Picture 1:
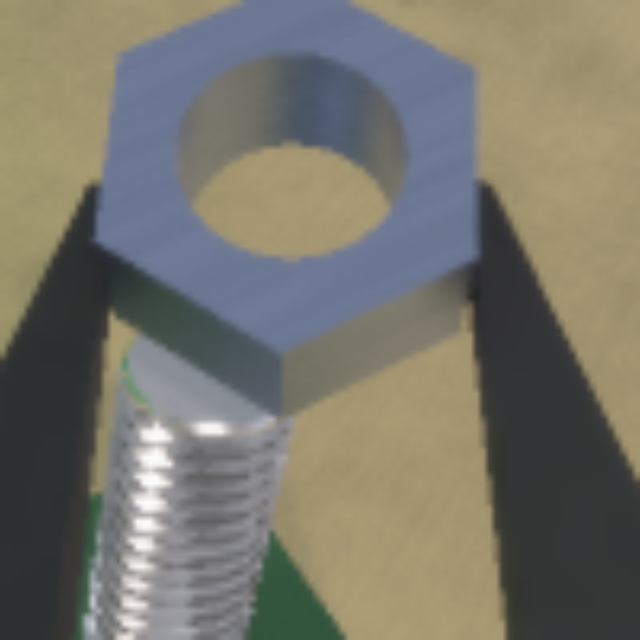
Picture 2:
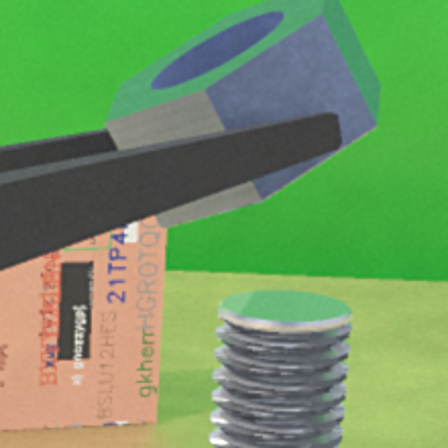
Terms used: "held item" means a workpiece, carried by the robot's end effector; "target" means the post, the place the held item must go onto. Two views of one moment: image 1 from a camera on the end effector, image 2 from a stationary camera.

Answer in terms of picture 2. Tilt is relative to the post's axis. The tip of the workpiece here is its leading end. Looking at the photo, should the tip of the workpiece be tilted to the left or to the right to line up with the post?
To the left.

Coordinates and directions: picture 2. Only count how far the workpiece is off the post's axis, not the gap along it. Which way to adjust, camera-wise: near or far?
Far.

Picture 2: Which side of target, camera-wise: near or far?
Near.

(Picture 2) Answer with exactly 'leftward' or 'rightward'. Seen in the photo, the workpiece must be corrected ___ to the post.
rightward

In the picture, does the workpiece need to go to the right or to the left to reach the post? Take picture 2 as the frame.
It needs to go to the right.

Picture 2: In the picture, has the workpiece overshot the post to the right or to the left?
It has overshot to the left.
